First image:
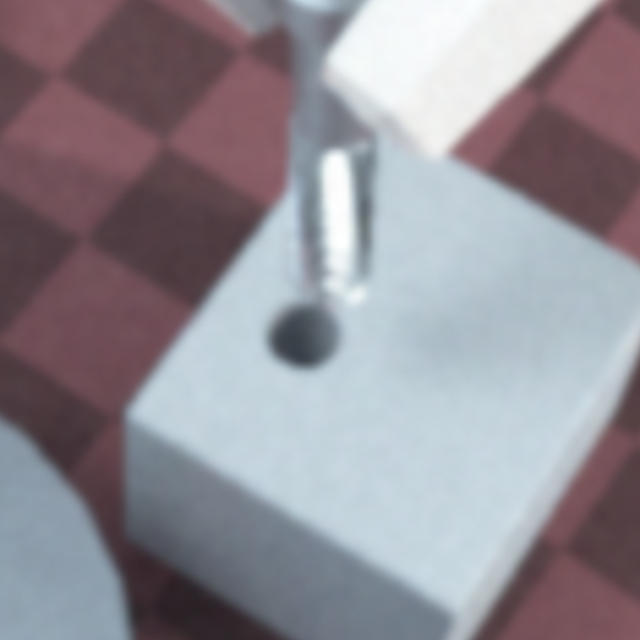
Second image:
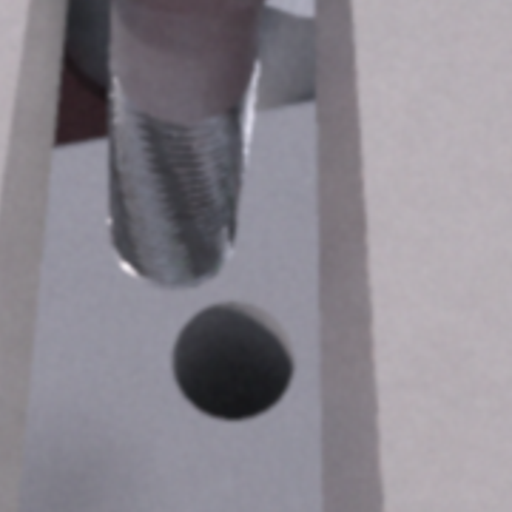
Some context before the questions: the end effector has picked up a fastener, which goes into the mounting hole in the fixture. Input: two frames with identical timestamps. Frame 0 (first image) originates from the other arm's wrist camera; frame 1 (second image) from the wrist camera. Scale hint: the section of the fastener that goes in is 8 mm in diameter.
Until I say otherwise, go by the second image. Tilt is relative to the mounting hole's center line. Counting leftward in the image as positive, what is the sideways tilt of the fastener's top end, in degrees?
-4°

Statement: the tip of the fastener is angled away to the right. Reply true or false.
false

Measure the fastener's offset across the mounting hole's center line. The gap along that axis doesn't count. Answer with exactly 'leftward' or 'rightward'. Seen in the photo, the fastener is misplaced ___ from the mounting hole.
leftward

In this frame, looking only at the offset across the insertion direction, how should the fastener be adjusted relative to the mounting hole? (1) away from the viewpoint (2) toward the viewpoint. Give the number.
2
